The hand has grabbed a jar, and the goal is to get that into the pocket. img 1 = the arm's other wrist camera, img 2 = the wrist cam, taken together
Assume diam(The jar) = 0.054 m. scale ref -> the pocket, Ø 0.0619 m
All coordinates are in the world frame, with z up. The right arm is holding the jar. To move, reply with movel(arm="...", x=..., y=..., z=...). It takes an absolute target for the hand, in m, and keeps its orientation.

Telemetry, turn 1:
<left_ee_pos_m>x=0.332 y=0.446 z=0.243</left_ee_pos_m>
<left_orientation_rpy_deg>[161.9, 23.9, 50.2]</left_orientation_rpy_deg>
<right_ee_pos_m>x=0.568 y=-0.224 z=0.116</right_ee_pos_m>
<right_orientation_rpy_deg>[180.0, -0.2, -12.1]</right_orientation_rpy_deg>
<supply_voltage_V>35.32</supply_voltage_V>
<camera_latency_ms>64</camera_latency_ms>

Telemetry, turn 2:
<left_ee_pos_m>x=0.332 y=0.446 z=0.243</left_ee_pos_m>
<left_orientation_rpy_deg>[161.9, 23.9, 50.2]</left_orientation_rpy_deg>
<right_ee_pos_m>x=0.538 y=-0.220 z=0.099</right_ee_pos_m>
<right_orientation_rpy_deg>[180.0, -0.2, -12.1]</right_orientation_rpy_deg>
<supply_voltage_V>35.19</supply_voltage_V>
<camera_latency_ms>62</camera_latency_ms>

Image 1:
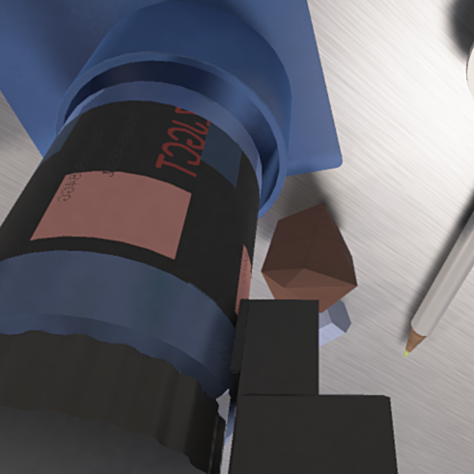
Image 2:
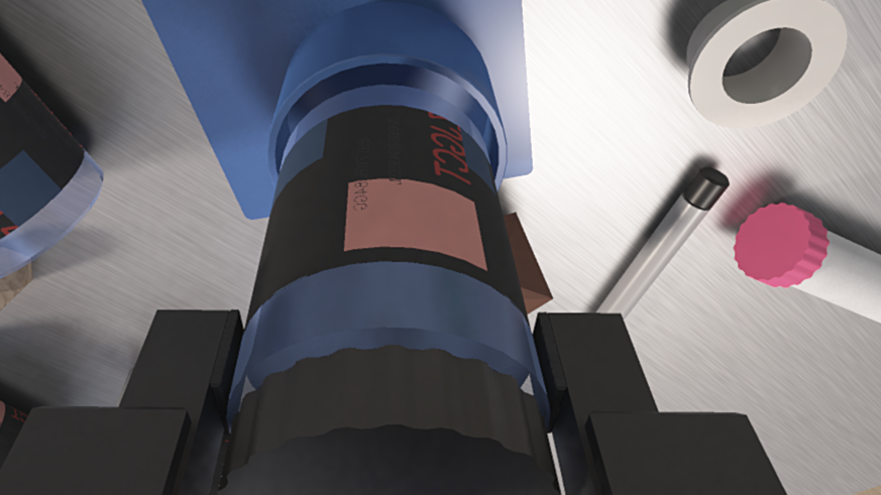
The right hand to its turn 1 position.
movel(arm="right", x=0.568, y=-0.224, z=0.116)

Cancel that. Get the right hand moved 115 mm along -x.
movel(arm="right", x=0.423, y=-0.220, z=0.099)
